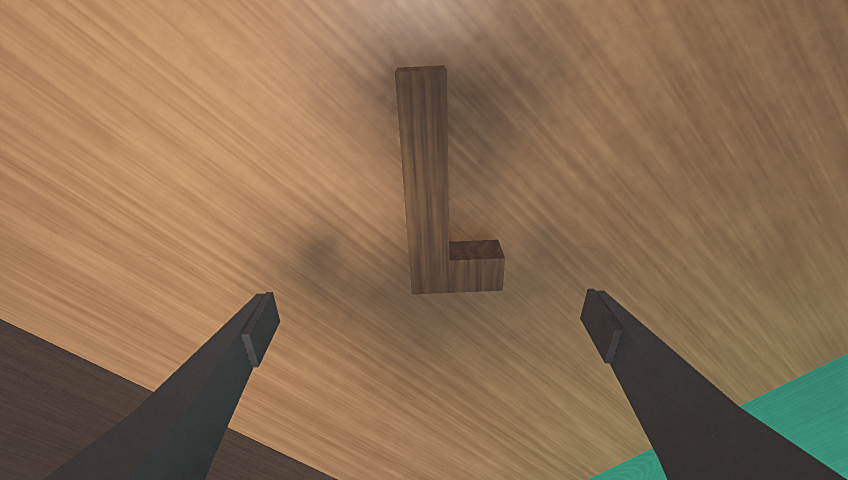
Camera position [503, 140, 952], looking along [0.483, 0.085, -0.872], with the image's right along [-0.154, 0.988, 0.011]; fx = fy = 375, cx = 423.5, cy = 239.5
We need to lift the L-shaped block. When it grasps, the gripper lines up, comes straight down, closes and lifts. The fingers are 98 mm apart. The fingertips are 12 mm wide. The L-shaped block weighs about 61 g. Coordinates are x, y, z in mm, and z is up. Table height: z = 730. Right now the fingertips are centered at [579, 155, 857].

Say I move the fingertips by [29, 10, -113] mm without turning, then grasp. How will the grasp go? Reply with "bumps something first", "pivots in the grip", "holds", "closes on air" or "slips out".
holds

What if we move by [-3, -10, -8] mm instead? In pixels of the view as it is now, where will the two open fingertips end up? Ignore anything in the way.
[253, 280] and [548, 277]

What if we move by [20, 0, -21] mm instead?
[296, 311] and [544, 308]

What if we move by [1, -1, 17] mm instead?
[253, 349] and [601, 345]

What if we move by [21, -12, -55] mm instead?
[291, 263] and [498, 262]

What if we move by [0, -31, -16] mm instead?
[203, 266] and [483, 263]

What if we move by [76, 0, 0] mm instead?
[283, 447] and [518, 444]
